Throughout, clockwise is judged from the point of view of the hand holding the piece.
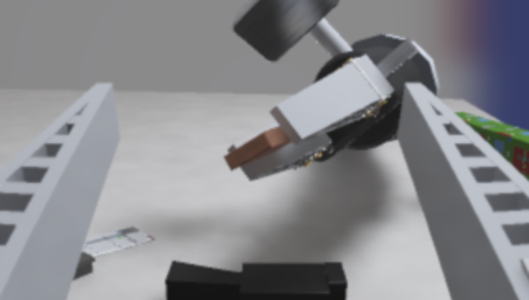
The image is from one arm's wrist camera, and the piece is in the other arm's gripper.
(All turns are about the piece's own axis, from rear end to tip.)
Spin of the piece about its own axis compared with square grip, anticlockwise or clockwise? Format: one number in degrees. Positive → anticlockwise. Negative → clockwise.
+8.7
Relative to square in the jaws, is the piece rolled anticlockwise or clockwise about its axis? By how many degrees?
8.7° anticlockwise
